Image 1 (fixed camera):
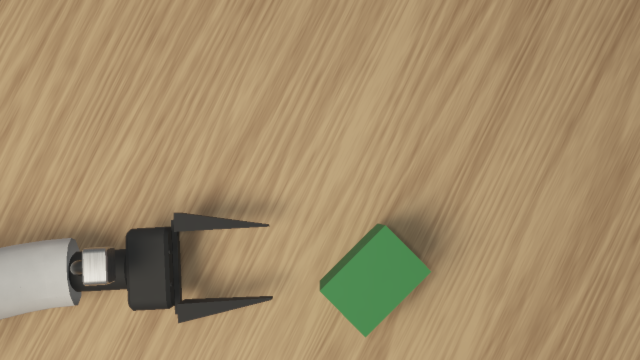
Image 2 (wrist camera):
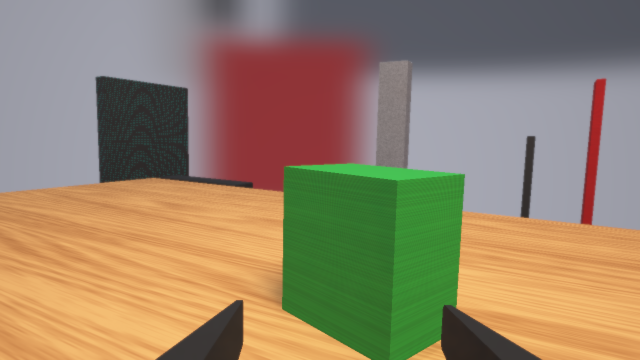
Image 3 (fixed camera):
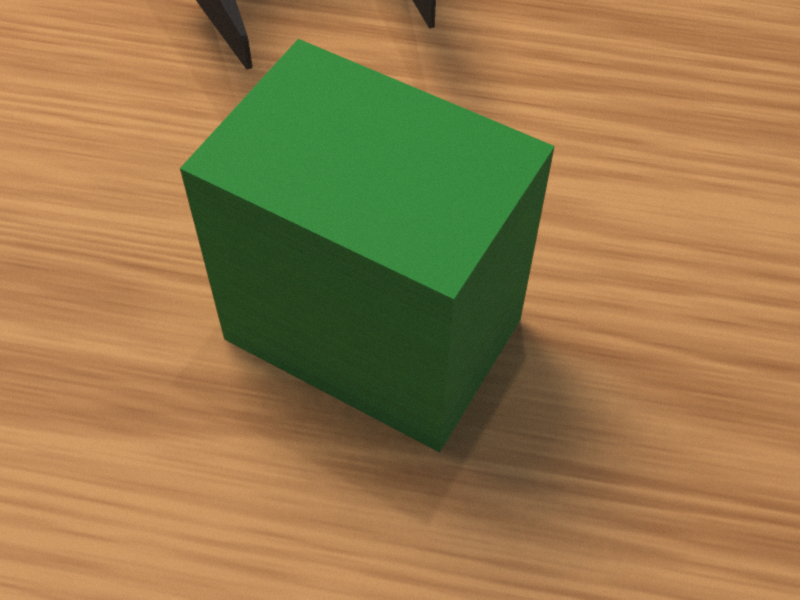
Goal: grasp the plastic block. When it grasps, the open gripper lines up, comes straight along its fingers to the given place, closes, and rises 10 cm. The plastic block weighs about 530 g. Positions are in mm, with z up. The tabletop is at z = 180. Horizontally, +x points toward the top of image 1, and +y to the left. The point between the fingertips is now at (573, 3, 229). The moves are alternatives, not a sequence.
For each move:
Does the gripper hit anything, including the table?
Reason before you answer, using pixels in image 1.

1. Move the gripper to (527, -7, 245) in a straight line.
Path of the gripper's tip: (270, 261) to (278, 306)
Height above the table: 49 mm to 65 mm
Nothing is in the way.
Answer: No

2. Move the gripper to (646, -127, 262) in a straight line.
Path of the gripper's tip: (270, 261) to (395, 192)
Height above the table: 49 mm to 82 mm
After 99 mm, a finger hits the plastic block at (352, 255).
Answer: Yes
